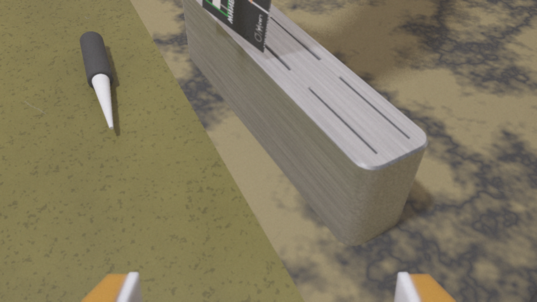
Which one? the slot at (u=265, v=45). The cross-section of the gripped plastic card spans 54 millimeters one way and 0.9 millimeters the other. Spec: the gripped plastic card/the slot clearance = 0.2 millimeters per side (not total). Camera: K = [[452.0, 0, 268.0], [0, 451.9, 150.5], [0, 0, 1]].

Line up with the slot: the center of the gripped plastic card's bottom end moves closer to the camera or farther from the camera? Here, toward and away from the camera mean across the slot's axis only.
closer
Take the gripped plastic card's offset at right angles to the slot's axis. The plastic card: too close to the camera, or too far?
Too far
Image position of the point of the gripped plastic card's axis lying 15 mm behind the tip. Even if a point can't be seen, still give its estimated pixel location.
(233, 5)
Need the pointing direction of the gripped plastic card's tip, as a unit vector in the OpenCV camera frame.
[-0.13, 0.66, 0.74]
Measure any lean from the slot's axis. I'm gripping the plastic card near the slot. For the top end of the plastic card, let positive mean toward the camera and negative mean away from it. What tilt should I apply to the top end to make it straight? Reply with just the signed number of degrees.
-3
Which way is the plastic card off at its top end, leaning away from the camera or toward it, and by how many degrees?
Toward the camera, 3°
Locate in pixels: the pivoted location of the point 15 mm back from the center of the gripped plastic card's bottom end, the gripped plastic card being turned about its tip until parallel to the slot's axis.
(230, 4)
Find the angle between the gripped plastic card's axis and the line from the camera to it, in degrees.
56°
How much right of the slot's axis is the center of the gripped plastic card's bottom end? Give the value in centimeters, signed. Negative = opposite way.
-1.92
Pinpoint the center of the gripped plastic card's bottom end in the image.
(231, 29)
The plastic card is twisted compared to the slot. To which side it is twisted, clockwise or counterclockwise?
Counterclockwise
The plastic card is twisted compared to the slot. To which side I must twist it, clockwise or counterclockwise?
Clockwise
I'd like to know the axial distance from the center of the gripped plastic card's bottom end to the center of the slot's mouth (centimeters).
0.80 cm
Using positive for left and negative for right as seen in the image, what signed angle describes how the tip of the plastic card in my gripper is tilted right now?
6°
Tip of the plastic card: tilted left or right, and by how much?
Left by 6°
